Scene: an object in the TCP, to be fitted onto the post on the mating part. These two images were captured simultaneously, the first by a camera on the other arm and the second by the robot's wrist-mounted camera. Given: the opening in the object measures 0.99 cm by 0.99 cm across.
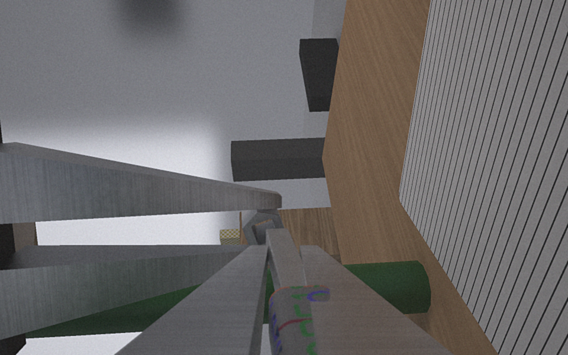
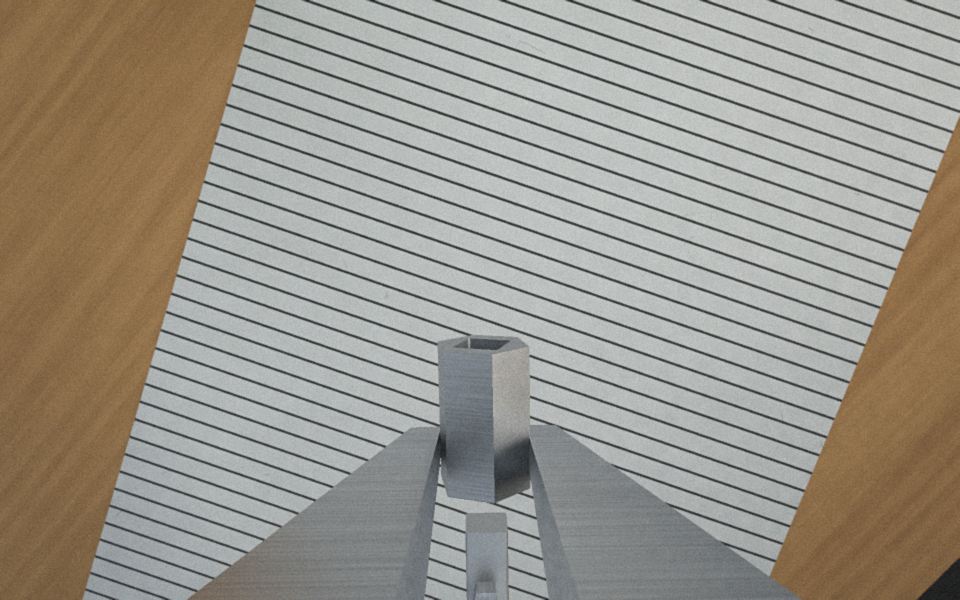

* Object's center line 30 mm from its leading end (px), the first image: (260, 215)
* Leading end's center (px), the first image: (264, 232)
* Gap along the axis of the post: 11.4 mm
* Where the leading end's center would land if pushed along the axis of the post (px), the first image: (266, 240)
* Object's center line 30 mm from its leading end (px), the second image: (482, 349)
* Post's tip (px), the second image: (486, 522)
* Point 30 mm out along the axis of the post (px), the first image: (270, 220)
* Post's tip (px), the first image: (277, 239)
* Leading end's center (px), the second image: (484, 483)
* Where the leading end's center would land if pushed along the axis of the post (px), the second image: (485, 532)
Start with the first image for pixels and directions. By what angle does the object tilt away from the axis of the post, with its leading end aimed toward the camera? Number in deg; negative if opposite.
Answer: 0
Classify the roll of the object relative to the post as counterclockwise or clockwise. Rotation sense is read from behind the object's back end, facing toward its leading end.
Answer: Clockwise
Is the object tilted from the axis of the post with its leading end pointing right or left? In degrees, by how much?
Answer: 0 degrees
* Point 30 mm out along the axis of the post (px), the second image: (484, 395)
